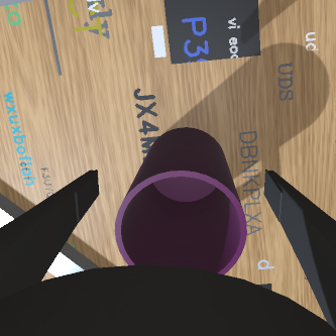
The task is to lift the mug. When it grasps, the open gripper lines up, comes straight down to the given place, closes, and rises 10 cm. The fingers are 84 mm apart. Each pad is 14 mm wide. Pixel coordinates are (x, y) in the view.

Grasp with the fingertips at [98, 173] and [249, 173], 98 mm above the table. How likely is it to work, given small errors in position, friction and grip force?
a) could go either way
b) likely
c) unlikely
c
